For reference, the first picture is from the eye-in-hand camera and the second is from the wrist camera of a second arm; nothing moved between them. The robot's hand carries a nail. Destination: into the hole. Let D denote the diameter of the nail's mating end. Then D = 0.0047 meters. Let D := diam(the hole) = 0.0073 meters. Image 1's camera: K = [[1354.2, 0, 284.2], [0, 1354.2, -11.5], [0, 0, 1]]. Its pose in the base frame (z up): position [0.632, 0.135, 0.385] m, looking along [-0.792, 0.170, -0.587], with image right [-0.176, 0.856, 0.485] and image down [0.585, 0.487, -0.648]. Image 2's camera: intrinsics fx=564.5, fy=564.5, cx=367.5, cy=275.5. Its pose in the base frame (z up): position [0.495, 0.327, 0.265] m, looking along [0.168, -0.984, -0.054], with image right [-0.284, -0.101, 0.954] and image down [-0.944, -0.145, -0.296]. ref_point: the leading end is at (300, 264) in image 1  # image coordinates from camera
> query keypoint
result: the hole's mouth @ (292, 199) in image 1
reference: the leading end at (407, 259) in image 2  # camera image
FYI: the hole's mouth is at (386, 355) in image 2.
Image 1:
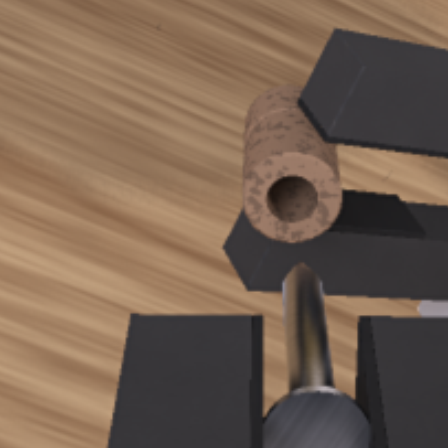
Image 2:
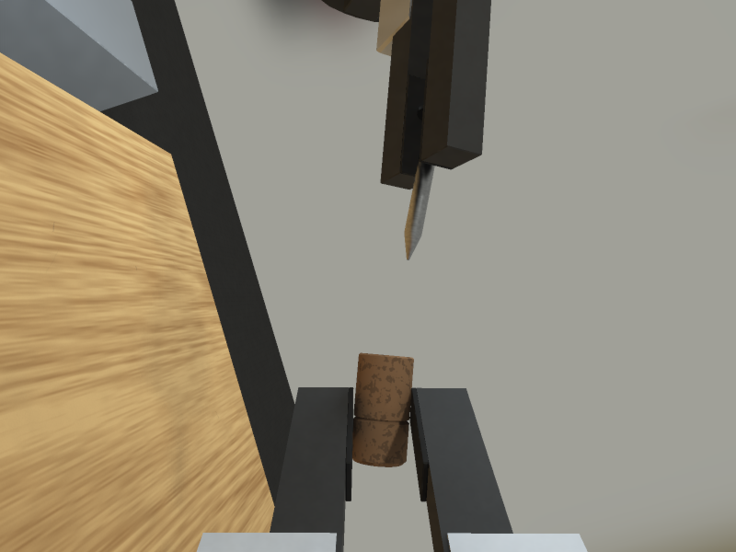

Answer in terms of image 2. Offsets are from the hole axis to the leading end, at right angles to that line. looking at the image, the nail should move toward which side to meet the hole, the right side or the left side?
the left side

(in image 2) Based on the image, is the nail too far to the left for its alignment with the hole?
No

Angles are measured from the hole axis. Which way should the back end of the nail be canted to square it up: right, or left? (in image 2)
It should be canted left.

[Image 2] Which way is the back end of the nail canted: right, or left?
It's canted right.

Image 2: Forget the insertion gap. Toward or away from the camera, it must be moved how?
Toward the camera

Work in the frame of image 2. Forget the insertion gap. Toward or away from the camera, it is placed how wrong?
Too far away from the camera

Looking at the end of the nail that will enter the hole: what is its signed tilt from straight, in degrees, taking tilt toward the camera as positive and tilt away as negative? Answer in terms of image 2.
3°

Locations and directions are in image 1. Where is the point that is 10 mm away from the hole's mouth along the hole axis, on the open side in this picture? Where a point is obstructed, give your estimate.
(293, 233)

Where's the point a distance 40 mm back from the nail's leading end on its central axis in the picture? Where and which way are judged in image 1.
(315, 432)

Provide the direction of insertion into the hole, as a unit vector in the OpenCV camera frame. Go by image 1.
[-0.01, -0.31, 0.95]

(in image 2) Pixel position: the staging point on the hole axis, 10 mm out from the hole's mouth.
(389, 315)

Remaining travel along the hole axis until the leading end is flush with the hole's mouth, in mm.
25 mm

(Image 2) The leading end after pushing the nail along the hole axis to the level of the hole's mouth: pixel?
(400, 356)

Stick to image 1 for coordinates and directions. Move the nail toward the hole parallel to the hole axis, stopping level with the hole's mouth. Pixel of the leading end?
(295, 174)

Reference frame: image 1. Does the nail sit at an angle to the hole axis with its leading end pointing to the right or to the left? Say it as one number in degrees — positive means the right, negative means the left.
-1
